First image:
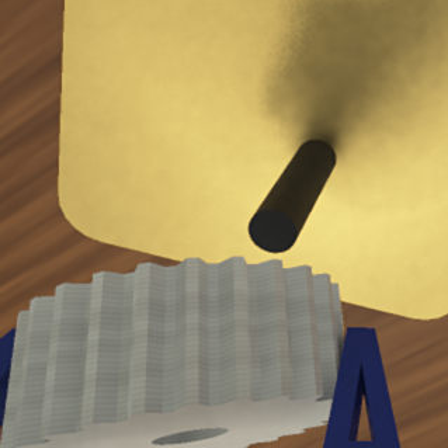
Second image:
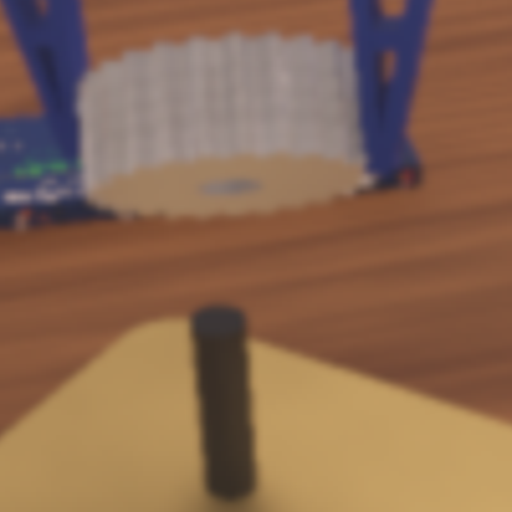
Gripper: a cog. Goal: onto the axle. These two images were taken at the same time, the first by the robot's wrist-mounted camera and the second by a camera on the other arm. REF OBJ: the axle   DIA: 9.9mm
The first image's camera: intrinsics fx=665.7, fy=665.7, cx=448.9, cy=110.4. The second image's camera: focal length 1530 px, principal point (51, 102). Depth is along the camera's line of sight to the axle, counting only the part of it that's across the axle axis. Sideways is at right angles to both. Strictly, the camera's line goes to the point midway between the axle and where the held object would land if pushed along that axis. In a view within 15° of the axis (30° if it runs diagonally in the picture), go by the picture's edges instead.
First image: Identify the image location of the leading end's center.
(191, 312)
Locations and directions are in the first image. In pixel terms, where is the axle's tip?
(272, 231)
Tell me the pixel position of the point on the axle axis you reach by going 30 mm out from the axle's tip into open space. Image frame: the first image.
(212, 333)
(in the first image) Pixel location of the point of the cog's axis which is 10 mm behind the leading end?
(191, 377)
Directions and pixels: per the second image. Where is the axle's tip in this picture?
(218, 319)
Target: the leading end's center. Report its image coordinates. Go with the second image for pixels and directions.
(230, 187)
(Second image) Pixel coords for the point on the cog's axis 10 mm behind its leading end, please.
(225, 127)
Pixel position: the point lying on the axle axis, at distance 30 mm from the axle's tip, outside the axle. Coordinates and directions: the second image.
(205, 163)
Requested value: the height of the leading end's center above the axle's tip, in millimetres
26.9
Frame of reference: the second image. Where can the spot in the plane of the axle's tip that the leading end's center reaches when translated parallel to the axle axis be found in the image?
(240, 328)
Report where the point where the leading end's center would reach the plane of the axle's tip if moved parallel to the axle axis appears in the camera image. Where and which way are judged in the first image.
(249, 225)
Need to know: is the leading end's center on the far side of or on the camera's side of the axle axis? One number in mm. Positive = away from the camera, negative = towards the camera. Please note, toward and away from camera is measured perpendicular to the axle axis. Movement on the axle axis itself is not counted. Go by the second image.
-2.9
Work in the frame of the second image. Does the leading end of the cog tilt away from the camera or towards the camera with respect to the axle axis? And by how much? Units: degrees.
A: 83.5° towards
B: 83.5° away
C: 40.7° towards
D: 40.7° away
C
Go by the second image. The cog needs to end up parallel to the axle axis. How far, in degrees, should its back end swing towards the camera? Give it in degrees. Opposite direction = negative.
40.7
